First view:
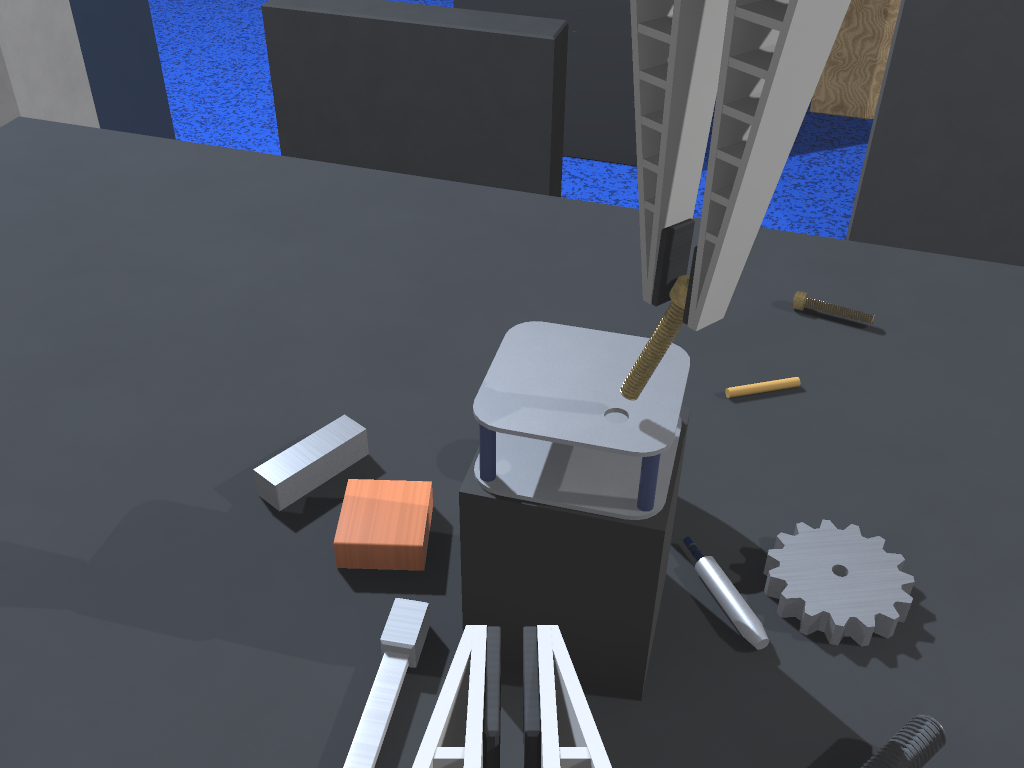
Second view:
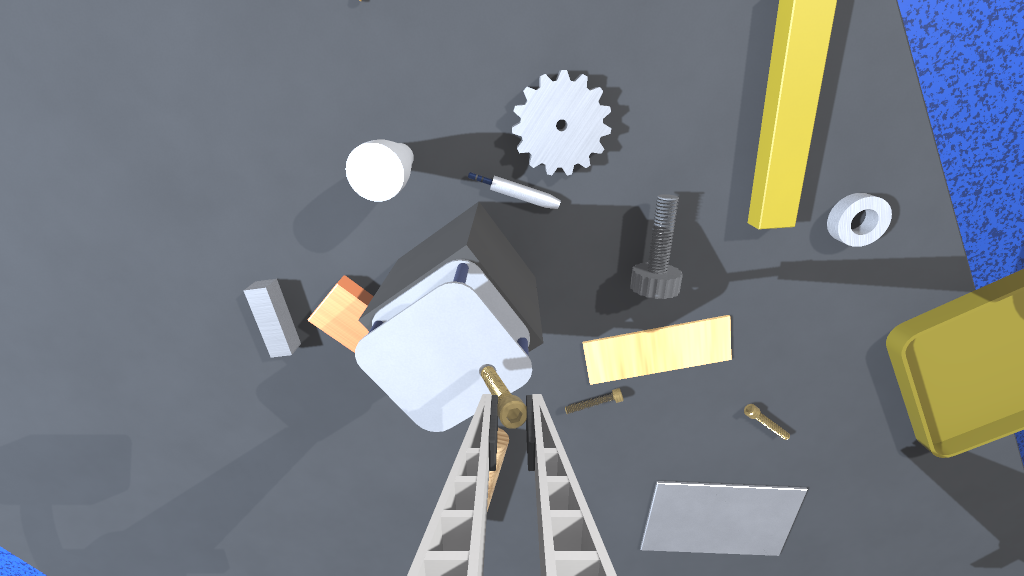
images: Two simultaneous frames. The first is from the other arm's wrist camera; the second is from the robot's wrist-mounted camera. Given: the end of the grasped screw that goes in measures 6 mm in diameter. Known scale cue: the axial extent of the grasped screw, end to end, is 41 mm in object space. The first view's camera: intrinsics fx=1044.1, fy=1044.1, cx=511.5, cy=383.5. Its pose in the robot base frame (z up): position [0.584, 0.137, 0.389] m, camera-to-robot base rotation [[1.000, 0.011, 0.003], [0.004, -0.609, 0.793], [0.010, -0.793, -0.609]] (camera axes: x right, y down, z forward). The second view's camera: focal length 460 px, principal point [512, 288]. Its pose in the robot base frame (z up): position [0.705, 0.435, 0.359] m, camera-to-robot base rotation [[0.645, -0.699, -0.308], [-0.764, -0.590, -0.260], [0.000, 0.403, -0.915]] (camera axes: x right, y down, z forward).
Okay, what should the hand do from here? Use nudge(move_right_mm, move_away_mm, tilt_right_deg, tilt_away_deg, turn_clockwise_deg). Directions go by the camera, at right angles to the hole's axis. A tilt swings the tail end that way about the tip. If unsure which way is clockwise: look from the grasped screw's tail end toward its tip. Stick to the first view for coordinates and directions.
nudge(-2.8, -2.4, -21, -1, 0)
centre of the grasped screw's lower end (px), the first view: [628, 393]
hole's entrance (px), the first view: [616, 415]
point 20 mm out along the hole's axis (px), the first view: [621, 360]
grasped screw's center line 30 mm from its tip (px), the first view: [675, 315]
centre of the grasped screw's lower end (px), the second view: [487, 372]
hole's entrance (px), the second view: [487, 371]
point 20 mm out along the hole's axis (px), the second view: [485, 401]
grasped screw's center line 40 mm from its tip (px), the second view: [513, 414]
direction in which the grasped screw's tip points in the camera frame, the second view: [-0.26, -0.15, 0.95]
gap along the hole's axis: 6.5 mm
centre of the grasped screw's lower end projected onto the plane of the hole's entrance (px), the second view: [488, 363]
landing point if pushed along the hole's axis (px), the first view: [626, 411]
